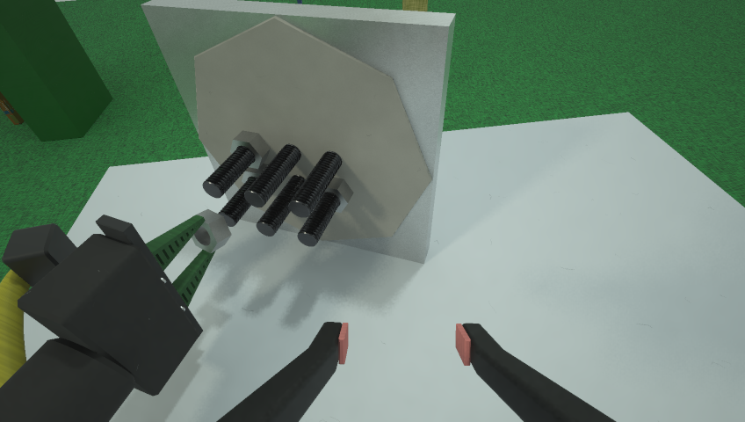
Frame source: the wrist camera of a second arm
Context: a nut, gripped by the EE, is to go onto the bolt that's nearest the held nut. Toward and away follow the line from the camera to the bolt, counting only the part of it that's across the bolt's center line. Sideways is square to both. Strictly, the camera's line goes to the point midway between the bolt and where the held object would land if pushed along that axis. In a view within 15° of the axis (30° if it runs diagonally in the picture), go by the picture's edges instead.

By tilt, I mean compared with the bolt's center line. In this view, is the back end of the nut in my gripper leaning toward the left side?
Yes
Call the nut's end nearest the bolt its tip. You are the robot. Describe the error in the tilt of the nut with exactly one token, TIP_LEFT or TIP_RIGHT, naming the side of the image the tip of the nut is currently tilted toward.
TIP_RIGHT
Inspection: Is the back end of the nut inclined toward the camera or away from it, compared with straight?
The back end is inclined 8° toward the camera.
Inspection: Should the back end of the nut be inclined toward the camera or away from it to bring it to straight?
The back end should be inclined 8° away from the camera.
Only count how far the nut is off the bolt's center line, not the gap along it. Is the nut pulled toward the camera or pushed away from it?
pulled
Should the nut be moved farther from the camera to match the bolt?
Yes
